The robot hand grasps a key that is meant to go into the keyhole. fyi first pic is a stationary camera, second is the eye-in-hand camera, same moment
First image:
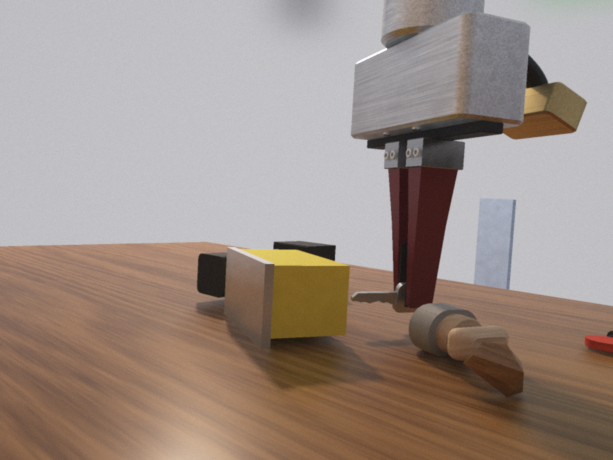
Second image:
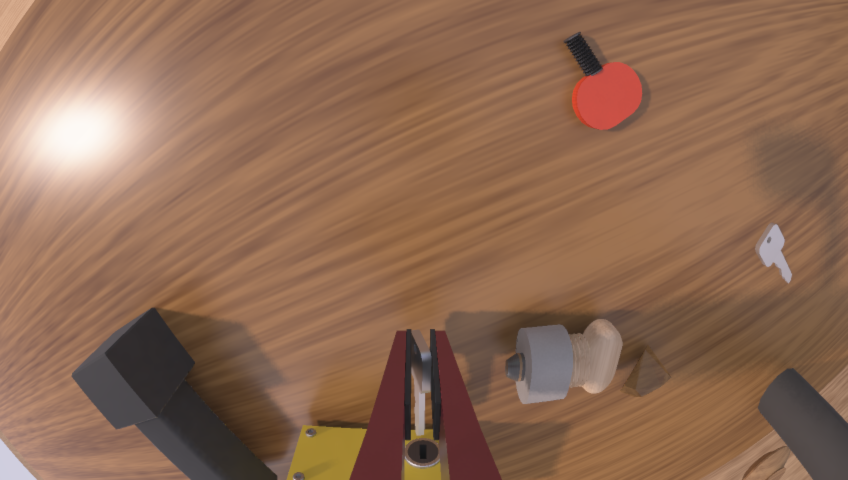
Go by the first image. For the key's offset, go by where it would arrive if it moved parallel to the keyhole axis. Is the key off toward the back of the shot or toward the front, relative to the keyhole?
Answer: Toward the back
